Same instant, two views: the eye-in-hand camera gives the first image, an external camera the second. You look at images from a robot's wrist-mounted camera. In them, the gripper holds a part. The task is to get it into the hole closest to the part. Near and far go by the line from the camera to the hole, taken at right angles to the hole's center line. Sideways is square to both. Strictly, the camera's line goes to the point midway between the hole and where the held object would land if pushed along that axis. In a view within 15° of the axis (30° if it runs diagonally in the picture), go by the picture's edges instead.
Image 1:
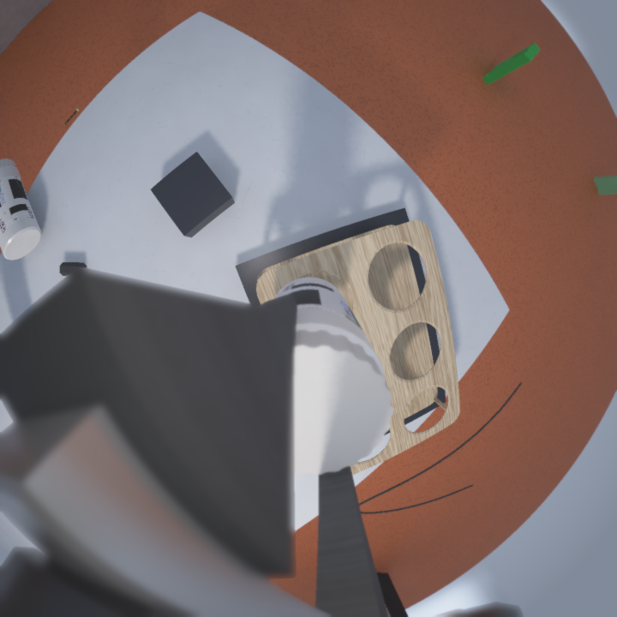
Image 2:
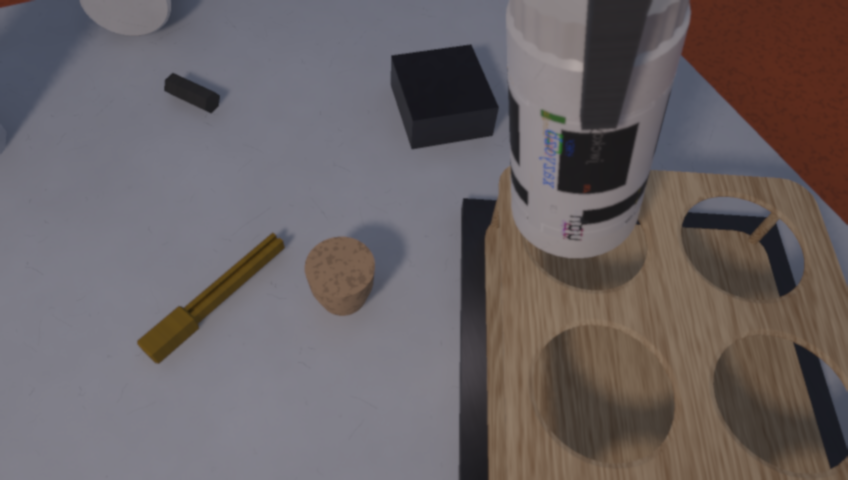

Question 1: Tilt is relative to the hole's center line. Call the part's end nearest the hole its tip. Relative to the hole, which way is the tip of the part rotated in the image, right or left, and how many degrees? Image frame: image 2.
Right, 9.6 degrees
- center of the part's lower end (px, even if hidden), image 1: (309, 314)
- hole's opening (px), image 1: (318, 308)
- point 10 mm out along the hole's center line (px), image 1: (321, 311)
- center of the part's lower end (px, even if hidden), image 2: (573, 207)
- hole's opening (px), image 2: (586, 234)
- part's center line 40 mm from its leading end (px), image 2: (580, 144)
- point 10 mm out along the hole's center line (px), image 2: (592, 221)
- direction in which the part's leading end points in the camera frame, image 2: [0.13, 0.54, 0.83]
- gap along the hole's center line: 15.3 mm
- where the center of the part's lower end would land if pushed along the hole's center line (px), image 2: (564, 228)
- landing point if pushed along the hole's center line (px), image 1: (305, 310)
